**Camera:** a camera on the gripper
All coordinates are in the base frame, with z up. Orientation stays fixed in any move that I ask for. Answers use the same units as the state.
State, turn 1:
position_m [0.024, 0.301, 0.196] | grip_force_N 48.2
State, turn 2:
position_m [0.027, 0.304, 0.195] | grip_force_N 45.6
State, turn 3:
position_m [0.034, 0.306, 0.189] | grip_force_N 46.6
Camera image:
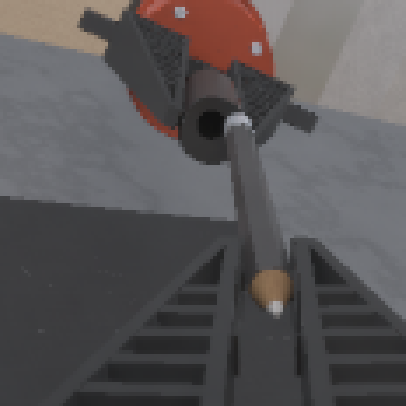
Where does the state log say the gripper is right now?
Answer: [0.034, 0.306, 0.189]

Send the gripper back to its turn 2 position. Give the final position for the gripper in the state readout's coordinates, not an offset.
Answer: [0.027, 0.304, 0.195]
